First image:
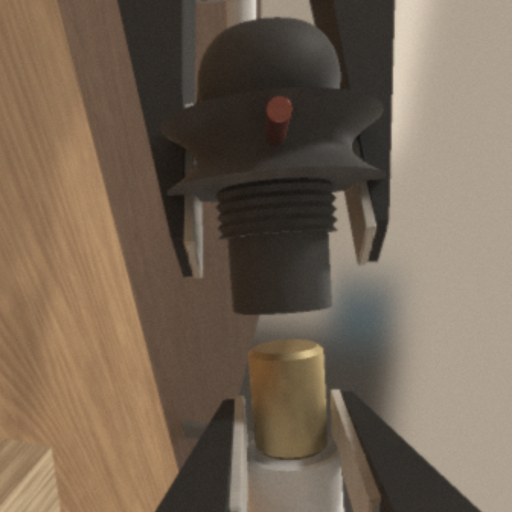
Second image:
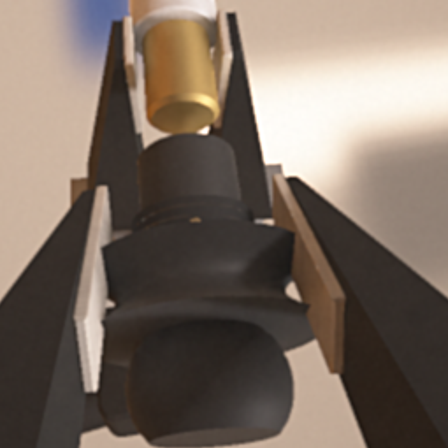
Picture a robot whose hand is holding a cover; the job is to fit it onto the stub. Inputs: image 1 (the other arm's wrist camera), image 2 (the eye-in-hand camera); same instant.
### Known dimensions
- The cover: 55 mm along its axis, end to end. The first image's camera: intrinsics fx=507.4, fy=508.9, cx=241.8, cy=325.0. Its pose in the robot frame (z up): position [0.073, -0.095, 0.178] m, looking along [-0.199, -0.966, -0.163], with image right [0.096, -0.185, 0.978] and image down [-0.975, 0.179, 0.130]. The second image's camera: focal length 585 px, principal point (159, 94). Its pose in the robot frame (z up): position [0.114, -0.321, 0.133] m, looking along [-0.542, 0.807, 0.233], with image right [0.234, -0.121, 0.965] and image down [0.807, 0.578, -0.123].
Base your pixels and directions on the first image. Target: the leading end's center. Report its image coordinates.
(282, 308)

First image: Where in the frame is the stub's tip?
(285, 346)

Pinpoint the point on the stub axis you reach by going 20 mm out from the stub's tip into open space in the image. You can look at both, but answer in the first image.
(279, 258)

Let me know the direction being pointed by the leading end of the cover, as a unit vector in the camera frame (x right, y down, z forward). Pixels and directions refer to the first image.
[0.07, 0.99, 0.13]

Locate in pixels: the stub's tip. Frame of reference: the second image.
(182, 118)

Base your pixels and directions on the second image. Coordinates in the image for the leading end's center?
(185, 158)

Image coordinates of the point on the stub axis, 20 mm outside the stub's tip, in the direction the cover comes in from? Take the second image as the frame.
(190, 197)

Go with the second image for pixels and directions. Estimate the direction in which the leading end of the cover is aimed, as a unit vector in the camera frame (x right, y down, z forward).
[-0.06, -0.79, 0.61]

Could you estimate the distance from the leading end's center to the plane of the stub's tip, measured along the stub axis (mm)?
9.1 mm

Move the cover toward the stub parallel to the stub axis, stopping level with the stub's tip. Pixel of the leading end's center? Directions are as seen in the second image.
(182, 125)

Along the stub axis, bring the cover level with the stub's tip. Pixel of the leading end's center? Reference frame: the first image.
(284, 348)

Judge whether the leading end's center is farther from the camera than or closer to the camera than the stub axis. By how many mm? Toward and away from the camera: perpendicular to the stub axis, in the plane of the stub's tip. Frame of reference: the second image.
farther, 2.7 mm

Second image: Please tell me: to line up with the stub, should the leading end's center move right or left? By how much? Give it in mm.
right, 0.3 mm

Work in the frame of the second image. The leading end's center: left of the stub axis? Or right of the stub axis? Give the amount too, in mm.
left, 0.3 mm

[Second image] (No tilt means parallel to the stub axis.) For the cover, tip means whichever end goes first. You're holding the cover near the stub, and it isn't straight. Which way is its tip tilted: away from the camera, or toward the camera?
away

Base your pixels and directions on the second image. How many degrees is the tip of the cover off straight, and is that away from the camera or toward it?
2°, away from the camera

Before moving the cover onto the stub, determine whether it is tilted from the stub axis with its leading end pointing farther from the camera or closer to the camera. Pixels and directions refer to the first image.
closer

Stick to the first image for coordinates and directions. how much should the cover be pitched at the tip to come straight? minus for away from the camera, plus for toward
-2°

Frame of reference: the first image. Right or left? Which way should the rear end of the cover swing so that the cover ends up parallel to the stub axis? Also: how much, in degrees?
0°

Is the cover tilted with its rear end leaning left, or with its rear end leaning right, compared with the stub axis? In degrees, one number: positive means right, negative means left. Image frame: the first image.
0
